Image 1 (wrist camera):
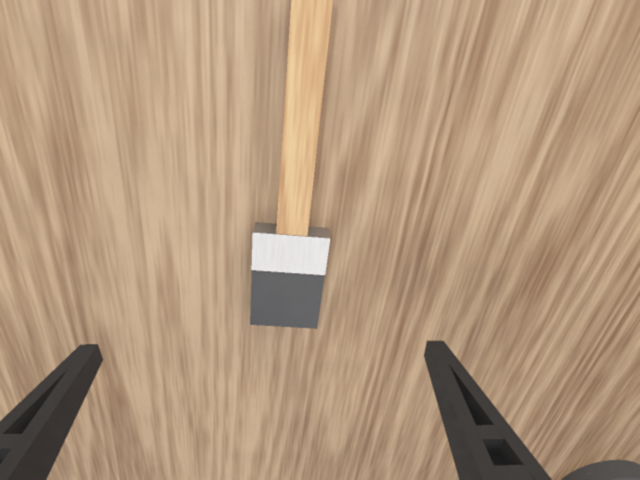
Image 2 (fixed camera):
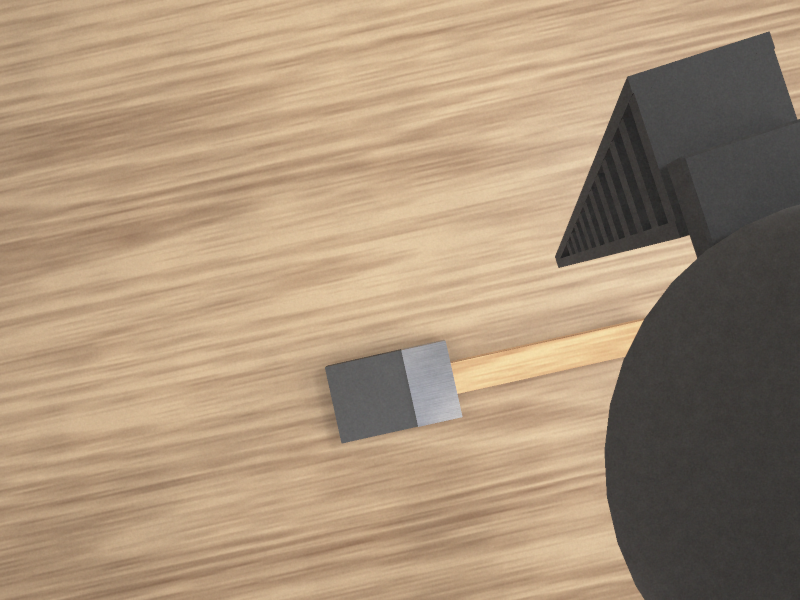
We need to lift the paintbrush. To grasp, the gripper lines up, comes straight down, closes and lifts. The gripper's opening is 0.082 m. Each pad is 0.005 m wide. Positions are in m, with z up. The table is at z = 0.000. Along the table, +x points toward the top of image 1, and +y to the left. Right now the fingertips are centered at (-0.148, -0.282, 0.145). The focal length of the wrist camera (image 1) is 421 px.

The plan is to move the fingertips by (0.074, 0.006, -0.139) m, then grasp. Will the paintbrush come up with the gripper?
Yes.

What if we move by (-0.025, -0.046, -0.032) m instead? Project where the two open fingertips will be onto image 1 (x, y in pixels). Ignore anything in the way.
(291, 332) and (522, 330)
